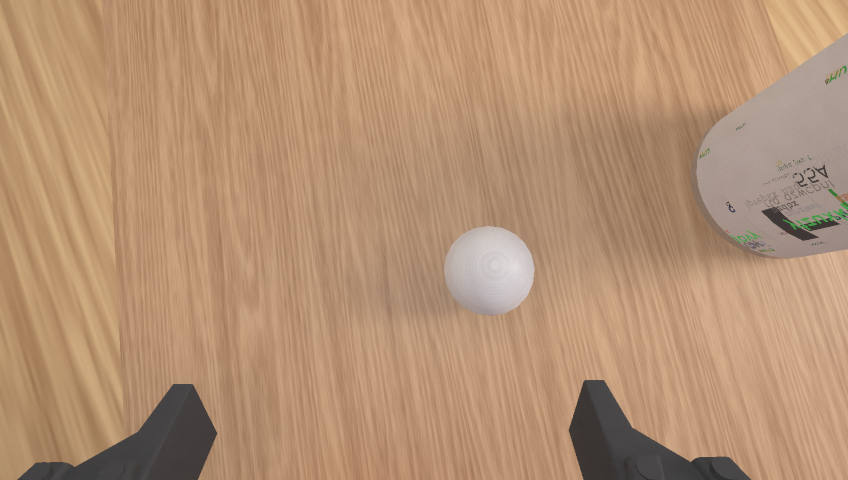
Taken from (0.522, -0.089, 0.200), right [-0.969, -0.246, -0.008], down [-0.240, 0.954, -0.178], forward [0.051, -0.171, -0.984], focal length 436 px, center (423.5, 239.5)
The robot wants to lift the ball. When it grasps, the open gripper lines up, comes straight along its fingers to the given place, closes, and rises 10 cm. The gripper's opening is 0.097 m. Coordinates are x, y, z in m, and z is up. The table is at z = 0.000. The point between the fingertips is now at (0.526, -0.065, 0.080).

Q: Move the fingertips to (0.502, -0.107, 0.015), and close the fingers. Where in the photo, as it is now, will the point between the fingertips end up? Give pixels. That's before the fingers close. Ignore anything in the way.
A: (484, 290)

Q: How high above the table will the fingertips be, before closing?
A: 0.015 m

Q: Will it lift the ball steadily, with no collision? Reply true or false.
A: true
